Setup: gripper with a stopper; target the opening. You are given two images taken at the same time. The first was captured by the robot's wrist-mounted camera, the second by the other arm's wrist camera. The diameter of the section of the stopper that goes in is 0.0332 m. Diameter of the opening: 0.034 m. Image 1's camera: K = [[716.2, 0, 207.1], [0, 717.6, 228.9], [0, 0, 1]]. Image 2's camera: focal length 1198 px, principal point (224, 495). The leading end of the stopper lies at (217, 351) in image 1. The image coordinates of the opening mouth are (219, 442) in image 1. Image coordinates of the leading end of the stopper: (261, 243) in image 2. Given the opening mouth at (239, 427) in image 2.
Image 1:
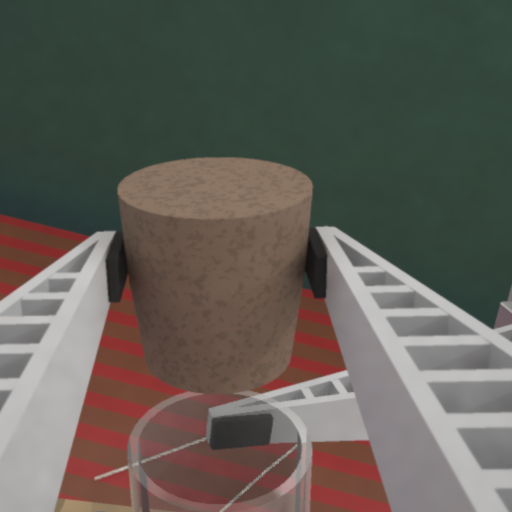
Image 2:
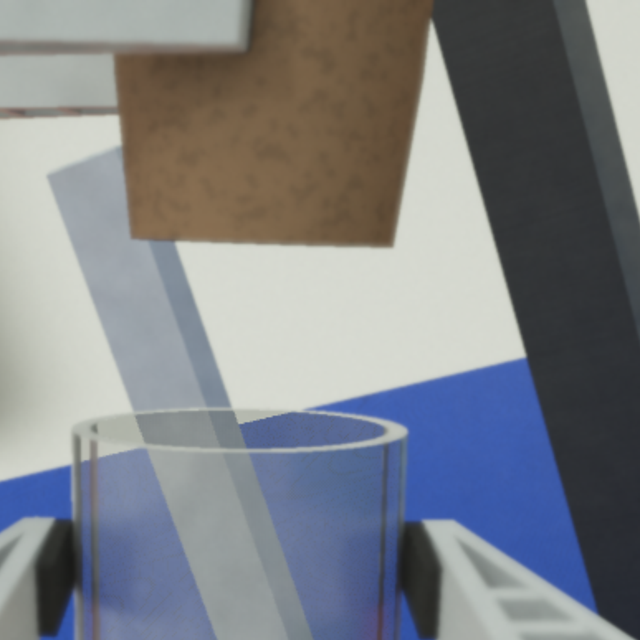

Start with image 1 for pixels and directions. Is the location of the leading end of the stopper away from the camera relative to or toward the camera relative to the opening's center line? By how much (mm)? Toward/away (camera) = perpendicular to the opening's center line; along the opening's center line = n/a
Away, 2.4 mm

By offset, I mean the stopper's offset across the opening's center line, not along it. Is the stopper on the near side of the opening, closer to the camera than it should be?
No

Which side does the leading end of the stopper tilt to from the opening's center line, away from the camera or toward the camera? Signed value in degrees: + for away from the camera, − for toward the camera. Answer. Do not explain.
-2

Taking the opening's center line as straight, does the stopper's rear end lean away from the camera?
Yes

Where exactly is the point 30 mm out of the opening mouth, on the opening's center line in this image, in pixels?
(216, 316)

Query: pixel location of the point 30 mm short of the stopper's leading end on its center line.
(215, 210)

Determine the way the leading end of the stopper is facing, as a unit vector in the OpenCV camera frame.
[0.02, 0.93, 0.37]

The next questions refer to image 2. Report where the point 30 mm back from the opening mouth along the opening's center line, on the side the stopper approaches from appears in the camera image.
(241, 156)

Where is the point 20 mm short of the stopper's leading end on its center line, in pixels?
(269, 53)

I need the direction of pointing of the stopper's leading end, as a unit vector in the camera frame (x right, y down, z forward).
[-0.03, 0.98, 0.20]

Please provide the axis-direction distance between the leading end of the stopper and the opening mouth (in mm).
20.6 mm

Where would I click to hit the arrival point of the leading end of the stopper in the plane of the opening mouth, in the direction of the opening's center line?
(259, 428)

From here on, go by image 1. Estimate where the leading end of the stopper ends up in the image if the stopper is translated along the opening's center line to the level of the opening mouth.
(219, 435)
